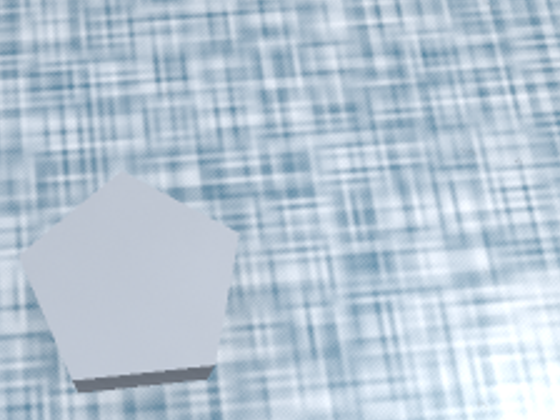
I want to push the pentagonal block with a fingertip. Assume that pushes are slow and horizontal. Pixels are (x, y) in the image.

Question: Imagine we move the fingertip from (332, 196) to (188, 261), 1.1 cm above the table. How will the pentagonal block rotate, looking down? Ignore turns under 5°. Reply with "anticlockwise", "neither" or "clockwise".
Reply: neither
